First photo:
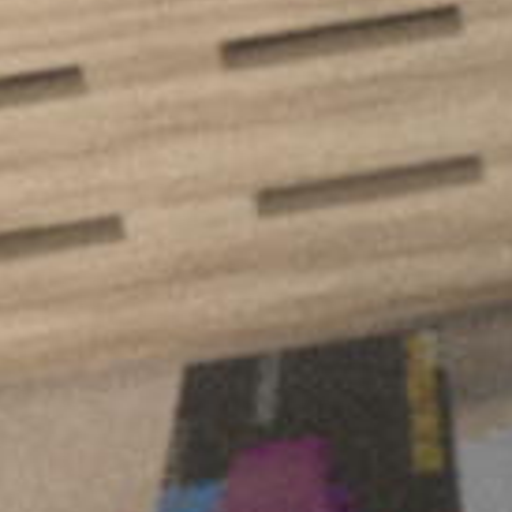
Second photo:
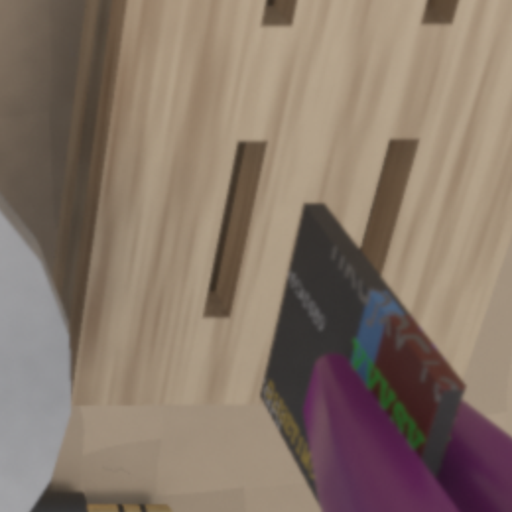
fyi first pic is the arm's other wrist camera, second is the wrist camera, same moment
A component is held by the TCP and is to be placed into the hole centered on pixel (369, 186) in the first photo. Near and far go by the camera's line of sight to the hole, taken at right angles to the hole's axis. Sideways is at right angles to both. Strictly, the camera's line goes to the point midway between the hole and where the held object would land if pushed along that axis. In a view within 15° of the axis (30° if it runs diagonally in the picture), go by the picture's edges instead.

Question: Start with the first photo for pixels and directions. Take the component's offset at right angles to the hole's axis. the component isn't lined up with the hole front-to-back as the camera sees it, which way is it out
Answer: back, away from the camera
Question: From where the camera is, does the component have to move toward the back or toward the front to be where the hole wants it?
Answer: front
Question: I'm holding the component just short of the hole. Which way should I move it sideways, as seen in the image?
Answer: Right.
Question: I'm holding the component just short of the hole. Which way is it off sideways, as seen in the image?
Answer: Left.
